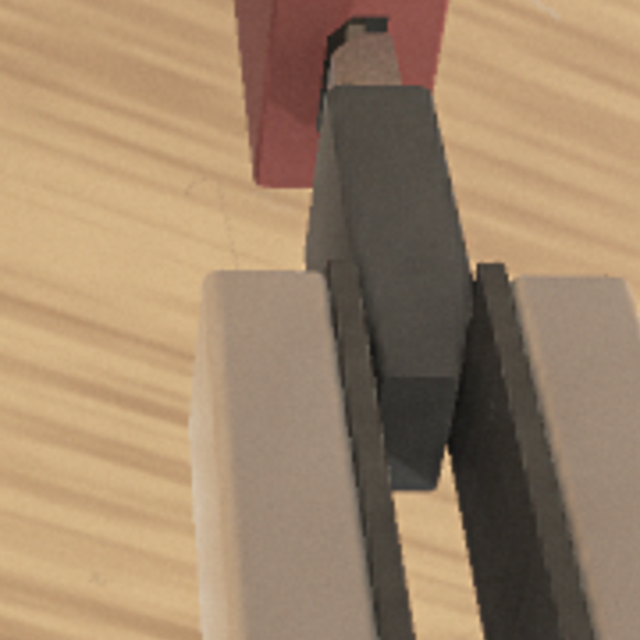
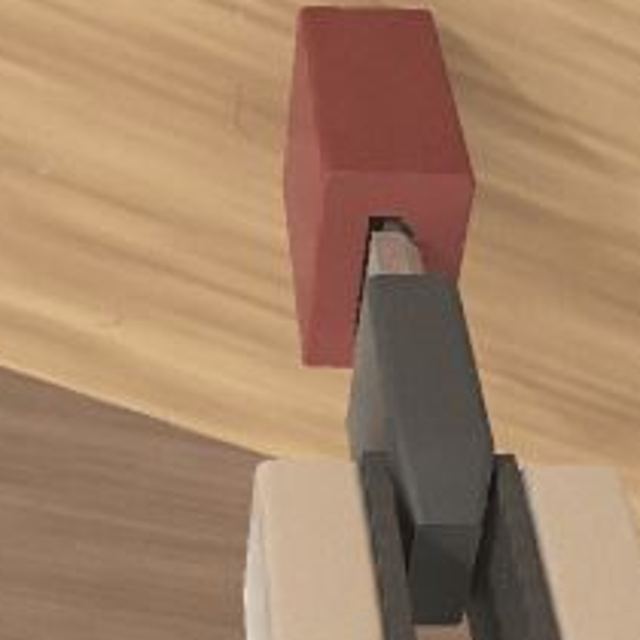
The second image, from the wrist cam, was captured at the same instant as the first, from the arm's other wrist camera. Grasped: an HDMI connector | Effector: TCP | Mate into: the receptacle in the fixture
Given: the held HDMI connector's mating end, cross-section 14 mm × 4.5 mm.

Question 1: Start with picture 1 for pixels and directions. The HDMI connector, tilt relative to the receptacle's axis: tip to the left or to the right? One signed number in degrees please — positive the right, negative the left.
0.0
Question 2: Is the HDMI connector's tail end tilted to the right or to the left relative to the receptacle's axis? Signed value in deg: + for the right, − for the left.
0.0
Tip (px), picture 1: [352, 99]
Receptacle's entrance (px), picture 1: [350, 84]
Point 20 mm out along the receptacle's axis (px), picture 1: [379, 253]
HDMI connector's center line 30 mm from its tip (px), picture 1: [400, 372]
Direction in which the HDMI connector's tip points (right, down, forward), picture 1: [-0.01, -0.62, 0.79]
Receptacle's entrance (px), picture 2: [386, 277]
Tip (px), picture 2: [388, 290]
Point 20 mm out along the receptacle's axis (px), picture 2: [411, 421]
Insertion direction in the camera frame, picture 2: [-0.01, -0.62, 0.79]
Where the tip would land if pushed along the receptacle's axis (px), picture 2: [385, 277]
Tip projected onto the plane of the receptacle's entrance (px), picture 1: [350, 84]
